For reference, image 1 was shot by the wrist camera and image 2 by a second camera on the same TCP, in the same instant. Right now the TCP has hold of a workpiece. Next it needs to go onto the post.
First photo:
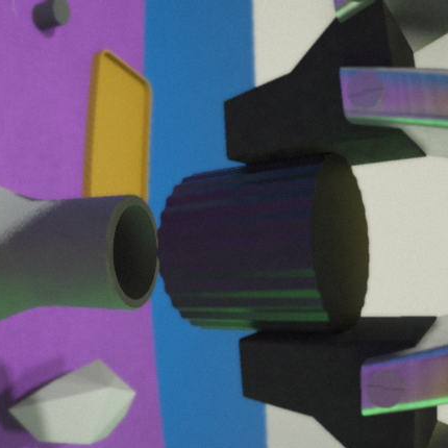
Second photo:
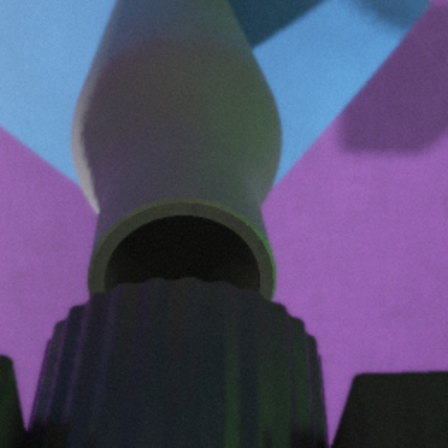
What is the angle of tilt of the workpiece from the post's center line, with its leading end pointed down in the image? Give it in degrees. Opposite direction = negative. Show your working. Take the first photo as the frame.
Leading end at [208, 250]
20 mm back along its center line: [322, 243]
If it were straight, that would be at [330, 249]
The difference has a component of 6.0 px up in the image
At about 6.68 px/mm, that's 6.0 / 6.68 = 0.9 mm
Its back end leans asin(0.9 / 20) = 3° that way, so its leading end points down in the image
Answer: 3
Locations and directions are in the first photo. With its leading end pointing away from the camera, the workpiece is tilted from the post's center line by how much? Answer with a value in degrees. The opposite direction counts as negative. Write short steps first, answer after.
If it were straight, the workpiece would be seen about 71° from end-on
It's seen about 55° from end-on
Its back end leans 71 - 55 = 16° closer to the camera, so its leading end points farther from the camera
Answer: 16
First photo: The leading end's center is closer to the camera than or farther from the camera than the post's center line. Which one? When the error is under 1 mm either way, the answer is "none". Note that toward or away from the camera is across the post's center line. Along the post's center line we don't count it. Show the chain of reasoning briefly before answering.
The first photo: leading end at [208, 250], post at [136, 252]
The second photo: leading end at [182, 371], post at [182, 285]
Let g be the gap along the axis, d the offset away from the first photo's camera, and s the offset downward in the first photo
s ≈ -0.1 mm
In the first photo it looks 11.7 mm out along the axis: 0.89 g + 0.46 d = 11.7
In the second photo it looks 8.2 mm out along the axis: 0.5 g - 0.86 d + 0.08 s = 8.2
Solving: g = 13.9 mm, d = -1.5 mm
Answer: closer
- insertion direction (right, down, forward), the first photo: [-0.98, 0.01, 0.21]
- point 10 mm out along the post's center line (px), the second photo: [184, 336]
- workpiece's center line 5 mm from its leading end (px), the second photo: [179, 415]
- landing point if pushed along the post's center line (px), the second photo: [180, 296]
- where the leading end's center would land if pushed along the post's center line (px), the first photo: [133, 251]
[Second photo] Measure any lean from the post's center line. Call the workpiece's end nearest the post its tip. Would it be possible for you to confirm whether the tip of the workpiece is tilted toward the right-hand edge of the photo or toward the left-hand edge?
It is tilted toward the right-hand edge.
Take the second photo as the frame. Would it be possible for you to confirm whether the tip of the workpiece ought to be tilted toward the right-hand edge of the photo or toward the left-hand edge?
It ought to be tilted toward the left-hand edge.
